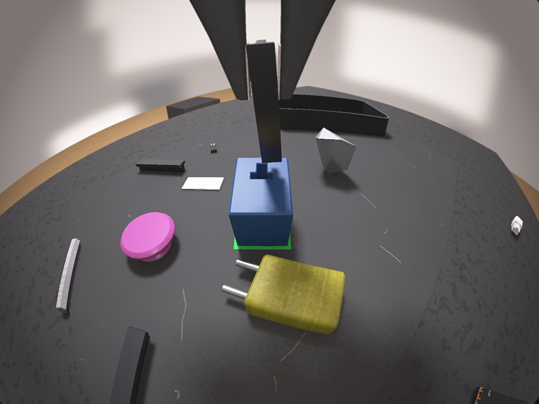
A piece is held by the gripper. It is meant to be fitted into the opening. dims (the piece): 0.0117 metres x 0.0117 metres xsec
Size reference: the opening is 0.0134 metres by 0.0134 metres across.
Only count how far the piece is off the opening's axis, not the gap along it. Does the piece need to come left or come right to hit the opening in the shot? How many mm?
Left, 6 mm
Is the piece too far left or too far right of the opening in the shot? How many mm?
Right, 6 mm
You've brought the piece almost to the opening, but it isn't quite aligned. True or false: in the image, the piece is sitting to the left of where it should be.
False
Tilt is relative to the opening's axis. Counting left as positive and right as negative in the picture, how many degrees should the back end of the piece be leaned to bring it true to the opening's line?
-4.7°
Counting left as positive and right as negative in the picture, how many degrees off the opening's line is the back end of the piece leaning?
4.7°
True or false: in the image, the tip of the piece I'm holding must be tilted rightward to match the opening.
False
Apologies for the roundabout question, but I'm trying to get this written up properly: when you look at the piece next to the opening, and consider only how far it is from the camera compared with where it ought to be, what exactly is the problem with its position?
It's too far from the camera
